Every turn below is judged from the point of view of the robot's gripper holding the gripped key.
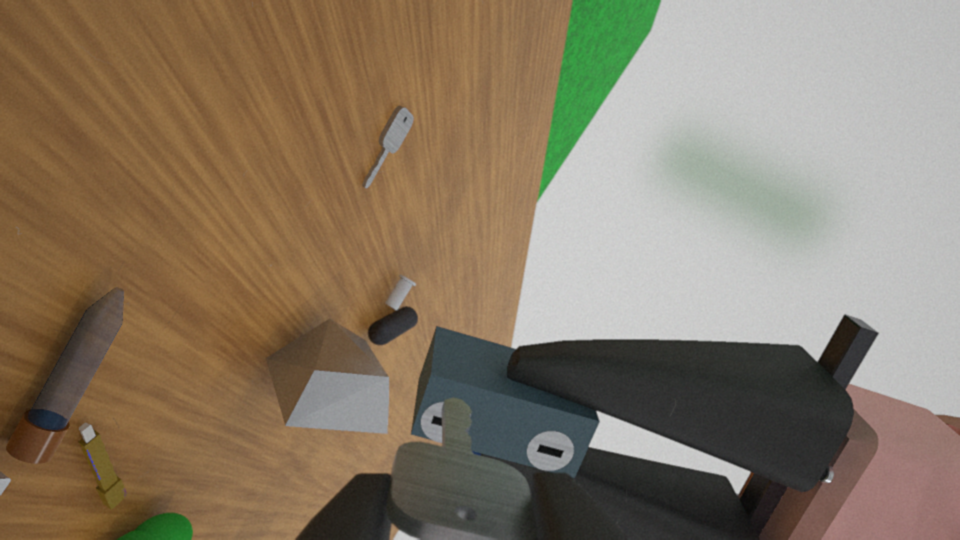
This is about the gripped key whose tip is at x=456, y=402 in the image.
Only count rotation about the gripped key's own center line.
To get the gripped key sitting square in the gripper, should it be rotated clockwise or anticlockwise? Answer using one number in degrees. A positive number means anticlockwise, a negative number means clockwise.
17
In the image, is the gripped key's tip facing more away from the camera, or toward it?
Away
